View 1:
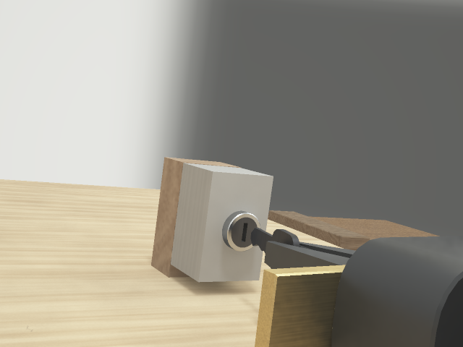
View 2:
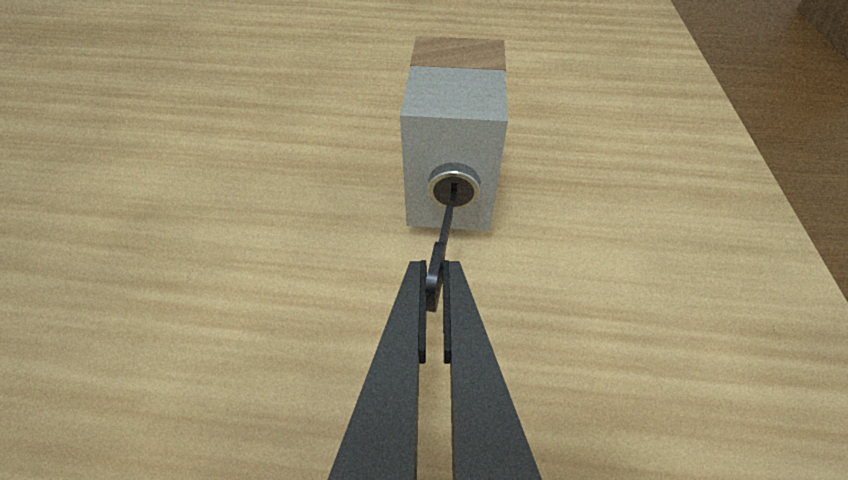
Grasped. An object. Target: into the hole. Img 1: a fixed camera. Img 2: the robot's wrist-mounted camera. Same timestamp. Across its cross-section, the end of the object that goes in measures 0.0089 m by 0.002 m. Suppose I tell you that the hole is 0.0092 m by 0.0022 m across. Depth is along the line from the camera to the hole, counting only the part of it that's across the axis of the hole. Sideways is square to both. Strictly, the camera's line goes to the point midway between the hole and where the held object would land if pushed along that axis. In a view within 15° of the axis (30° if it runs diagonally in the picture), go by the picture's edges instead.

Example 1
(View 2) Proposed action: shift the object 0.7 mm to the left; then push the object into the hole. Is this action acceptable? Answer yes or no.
No. That move goes the wrong way. Swing the object's back end 6° to the right, pivoting on its leading end. Move the object 0.7 mm to the right. Then guide it straight in.
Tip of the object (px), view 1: [252, 235]
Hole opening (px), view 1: [244, 232]
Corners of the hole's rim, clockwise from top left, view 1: [243, 223], [247, 223], [245, 241], [241, 241]
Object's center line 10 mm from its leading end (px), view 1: [262, 241]
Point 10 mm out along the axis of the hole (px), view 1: [255, 237]
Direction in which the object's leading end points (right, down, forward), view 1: [-0.41, -0.15, 0.90]
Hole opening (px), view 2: [453, 192]
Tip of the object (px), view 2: [450, 207]
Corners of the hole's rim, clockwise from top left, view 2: [451, 182], [457, 182], [456, 201], [450, 201]
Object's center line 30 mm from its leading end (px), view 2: [435, 278]
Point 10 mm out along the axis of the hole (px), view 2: [452, 212]
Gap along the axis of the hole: 8.3 mm
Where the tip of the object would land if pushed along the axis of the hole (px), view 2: [451, 191]
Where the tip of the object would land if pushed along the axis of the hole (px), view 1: [243, 231]
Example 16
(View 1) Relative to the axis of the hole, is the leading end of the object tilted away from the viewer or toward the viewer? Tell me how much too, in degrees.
Away, 5°
